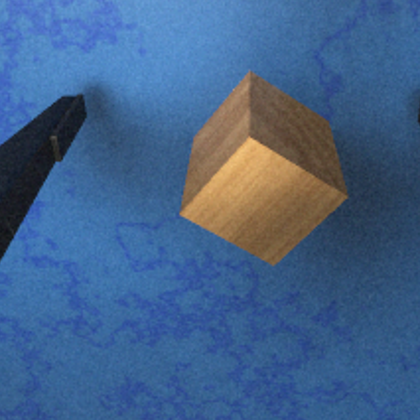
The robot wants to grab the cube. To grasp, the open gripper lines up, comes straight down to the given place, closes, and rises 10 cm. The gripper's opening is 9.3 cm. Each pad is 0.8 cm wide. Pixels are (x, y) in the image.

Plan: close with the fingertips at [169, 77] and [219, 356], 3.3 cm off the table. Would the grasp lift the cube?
No
